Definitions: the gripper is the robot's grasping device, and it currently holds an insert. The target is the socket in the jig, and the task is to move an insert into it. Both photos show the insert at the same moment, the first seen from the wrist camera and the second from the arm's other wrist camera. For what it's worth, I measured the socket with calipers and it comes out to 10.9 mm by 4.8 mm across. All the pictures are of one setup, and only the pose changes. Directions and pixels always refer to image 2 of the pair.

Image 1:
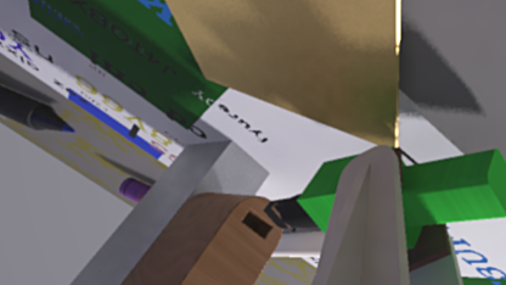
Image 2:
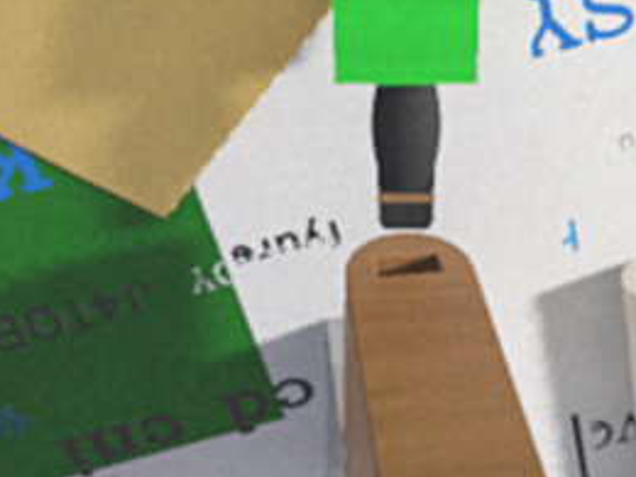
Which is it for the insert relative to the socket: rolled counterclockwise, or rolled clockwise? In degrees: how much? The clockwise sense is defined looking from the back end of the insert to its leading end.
9 degrees clockwise
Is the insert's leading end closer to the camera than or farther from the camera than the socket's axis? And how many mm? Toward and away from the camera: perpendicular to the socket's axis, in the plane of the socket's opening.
4 mm farther

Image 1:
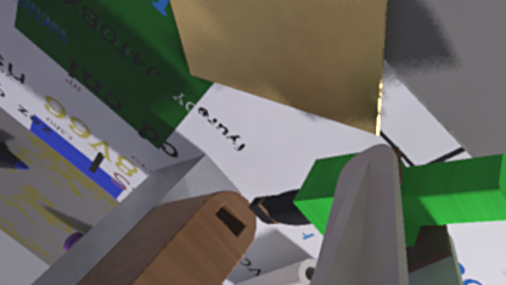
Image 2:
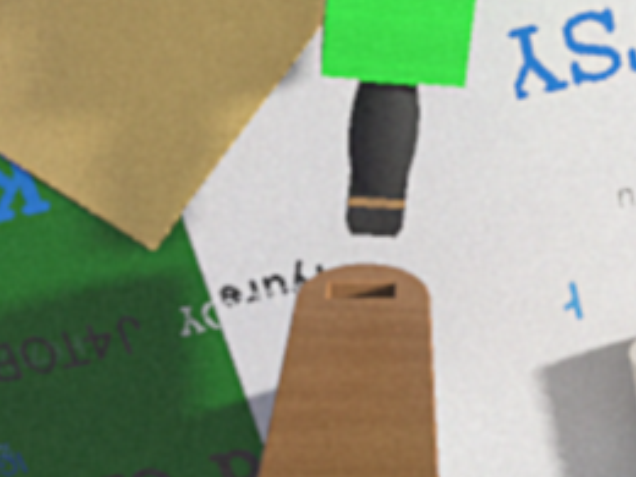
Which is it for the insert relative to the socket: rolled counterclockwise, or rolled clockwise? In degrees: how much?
5 degrees counterclockwise
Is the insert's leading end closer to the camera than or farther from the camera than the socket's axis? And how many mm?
4 mm farther

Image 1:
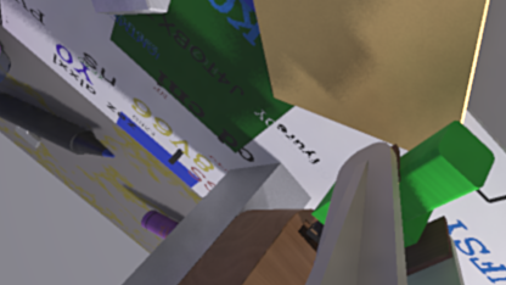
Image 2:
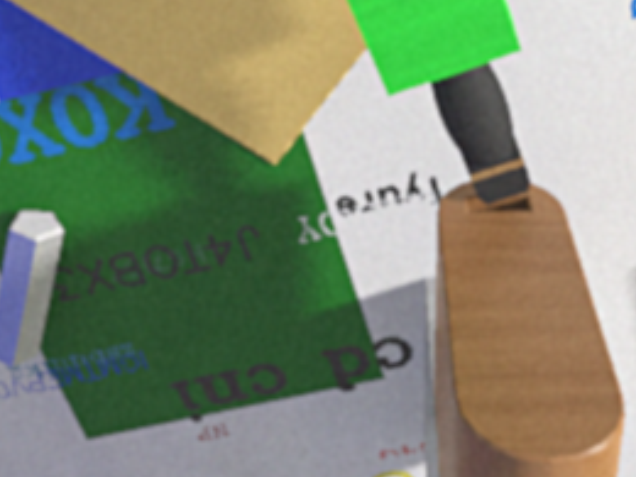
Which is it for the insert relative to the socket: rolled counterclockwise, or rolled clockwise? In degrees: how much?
1 degree clockwise
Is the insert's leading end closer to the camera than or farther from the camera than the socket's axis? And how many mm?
1 mm farther

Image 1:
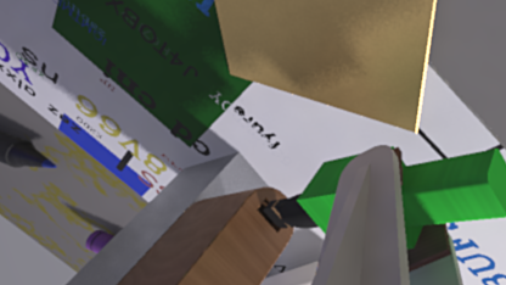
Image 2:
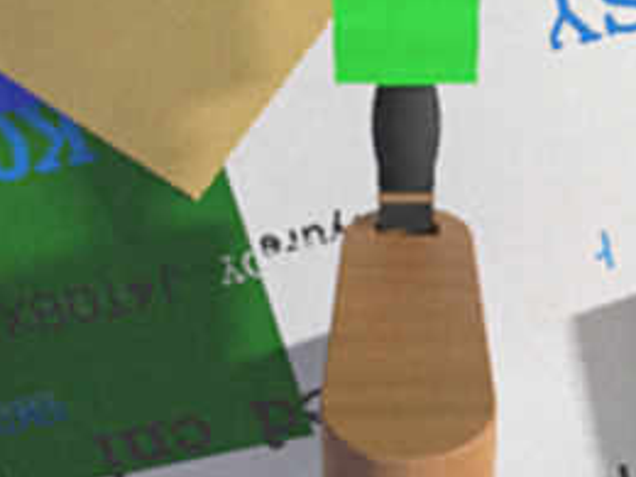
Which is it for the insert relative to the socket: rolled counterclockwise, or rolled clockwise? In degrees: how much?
0 degrees
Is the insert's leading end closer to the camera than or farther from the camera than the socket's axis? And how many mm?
0 mm

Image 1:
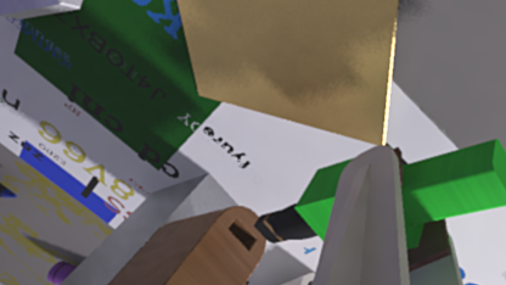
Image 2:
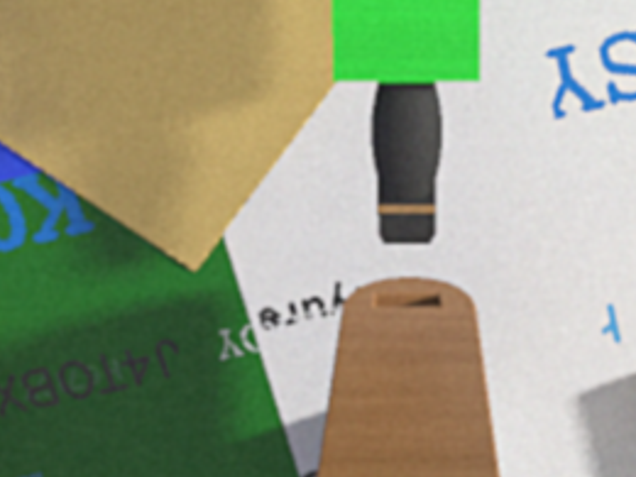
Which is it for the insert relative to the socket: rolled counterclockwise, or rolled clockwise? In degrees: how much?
0 degrees
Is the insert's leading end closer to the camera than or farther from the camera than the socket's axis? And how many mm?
0 mm
